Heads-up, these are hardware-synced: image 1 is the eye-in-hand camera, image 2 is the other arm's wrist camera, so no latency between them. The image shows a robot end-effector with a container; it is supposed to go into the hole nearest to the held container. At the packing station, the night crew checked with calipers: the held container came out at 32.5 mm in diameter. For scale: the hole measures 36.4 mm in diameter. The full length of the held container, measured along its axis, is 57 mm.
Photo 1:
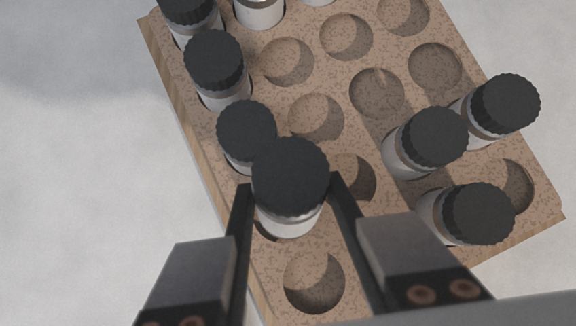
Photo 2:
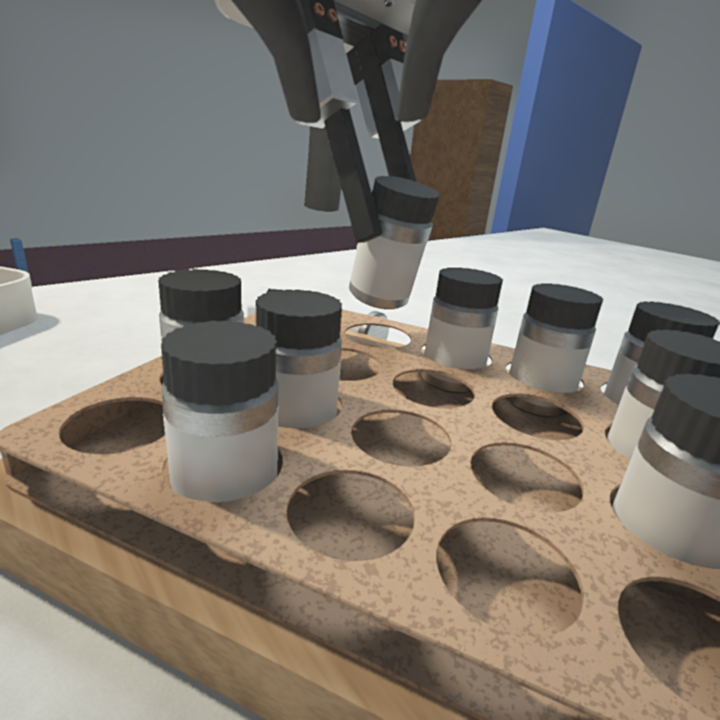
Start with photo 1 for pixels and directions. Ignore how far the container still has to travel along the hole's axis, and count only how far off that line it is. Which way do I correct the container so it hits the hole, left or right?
left
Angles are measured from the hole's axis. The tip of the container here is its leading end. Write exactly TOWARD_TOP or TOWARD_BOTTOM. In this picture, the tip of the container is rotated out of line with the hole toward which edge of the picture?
TOWARD_BOTTOM
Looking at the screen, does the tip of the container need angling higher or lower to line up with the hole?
Higher
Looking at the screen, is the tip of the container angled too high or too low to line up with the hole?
Too low
